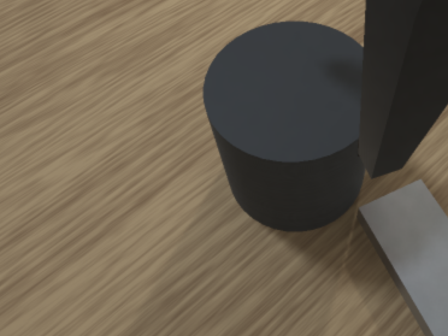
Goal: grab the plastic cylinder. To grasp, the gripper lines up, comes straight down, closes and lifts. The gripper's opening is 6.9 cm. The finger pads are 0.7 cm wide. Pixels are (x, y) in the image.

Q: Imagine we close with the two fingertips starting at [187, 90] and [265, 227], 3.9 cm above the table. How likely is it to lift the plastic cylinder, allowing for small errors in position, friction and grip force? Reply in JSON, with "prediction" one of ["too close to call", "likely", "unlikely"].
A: {"prediction": "unlikely"}
